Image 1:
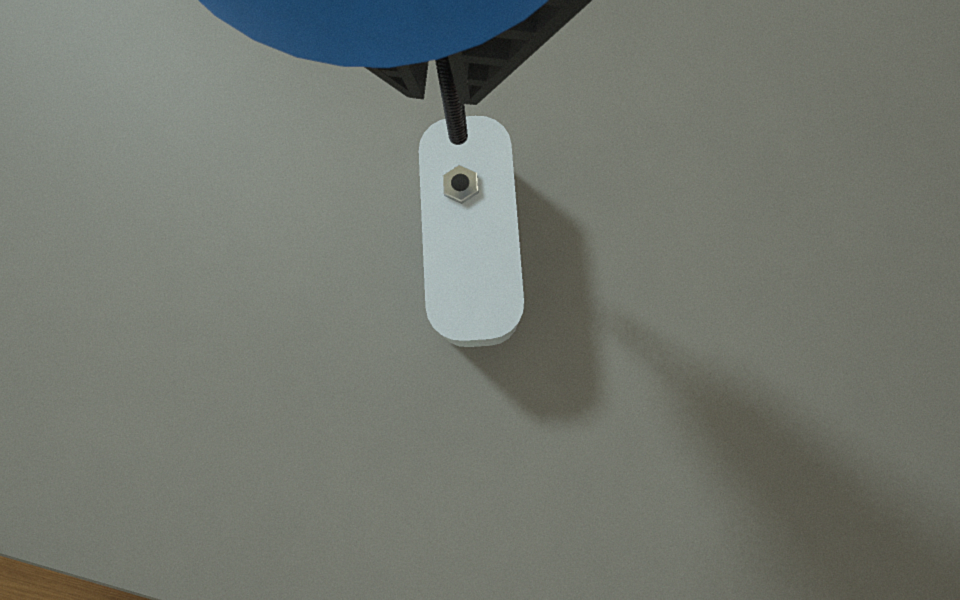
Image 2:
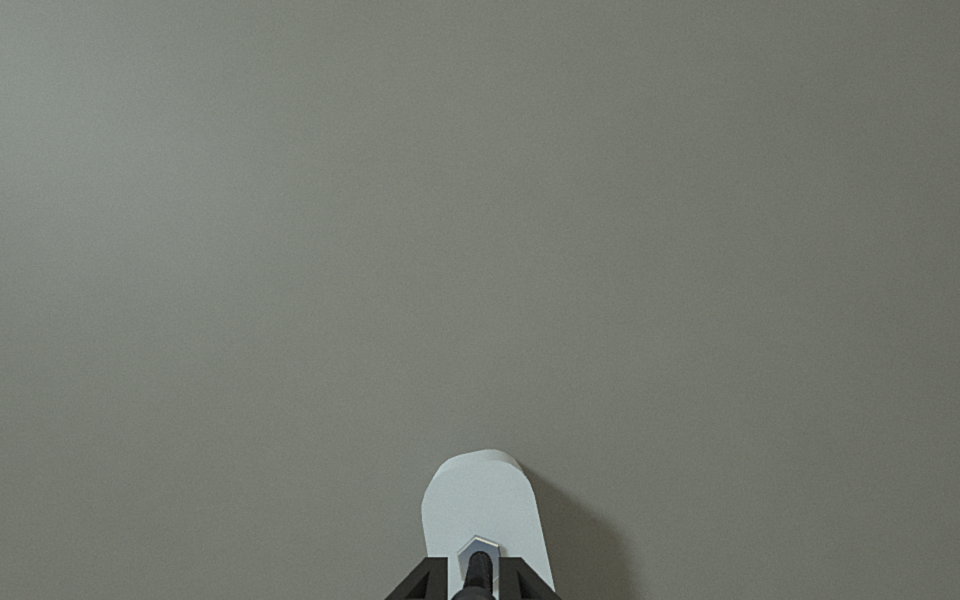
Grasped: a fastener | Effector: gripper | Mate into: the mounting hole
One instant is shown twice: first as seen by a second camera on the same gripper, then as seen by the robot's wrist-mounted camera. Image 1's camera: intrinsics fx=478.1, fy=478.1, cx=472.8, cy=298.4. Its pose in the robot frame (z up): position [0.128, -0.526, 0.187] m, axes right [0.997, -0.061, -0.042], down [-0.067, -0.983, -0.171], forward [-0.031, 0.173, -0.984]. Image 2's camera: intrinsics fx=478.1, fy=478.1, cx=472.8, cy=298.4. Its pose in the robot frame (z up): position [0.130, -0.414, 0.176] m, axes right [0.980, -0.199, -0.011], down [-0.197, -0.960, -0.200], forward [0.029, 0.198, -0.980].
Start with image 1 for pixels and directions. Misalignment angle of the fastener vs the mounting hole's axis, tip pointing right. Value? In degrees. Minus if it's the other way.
0
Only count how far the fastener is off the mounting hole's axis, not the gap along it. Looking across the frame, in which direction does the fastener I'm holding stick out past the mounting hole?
To the right.
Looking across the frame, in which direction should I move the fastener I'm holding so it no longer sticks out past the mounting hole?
To the left.
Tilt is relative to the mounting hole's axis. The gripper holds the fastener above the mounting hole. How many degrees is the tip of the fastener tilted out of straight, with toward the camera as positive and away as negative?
+7°
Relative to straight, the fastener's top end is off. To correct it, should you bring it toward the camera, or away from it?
toward
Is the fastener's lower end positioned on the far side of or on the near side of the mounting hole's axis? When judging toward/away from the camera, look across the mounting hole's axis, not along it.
Far side
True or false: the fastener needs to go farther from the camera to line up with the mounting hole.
False
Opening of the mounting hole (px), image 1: [460, 182]
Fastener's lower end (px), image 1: [458, 137]
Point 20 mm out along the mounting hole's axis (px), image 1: [455, 155]
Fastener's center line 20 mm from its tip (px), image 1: [451, 91]
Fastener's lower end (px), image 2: [480, 566]
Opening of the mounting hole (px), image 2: [480, 563]
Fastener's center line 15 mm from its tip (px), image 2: [478, 583]
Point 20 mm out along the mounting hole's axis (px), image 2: [480, 592]
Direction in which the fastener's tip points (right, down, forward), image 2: [0.04, 0.31, 0.95]
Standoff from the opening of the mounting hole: 20.5 mm
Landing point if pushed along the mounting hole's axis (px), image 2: [480, 541]
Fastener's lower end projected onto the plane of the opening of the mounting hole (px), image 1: [462, 167]
